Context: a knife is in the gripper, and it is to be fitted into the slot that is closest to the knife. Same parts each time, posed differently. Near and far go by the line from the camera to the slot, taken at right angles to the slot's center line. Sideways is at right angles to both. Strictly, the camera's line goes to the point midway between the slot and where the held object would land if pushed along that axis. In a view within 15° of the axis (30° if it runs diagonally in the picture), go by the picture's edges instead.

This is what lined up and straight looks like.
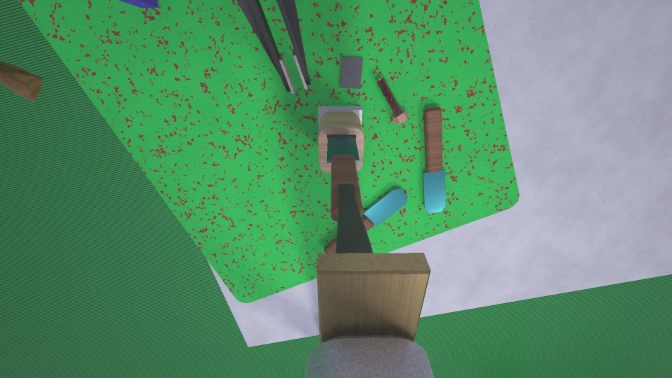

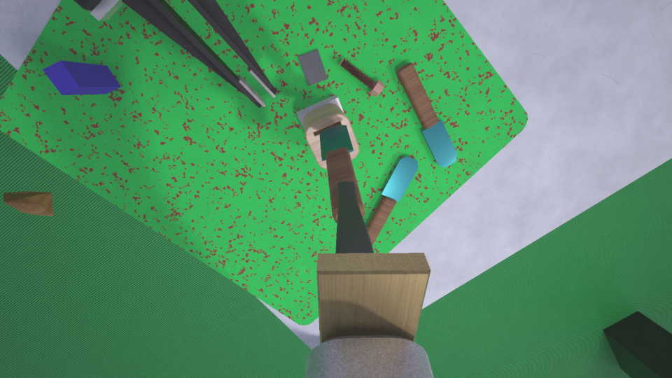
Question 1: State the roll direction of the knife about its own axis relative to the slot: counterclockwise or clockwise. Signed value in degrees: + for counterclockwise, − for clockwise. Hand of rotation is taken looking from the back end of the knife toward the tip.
-4

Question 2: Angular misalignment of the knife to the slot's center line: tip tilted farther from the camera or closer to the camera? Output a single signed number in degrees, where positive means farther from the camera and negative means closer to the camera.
-6

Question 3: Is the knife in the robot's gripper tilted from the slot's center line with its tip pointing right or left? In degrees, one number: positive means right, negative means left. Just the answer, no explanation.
+6

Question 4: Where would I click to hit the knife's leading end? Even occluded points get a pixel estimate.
[332, 127]

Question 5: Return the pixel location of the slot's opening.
[327, 128]
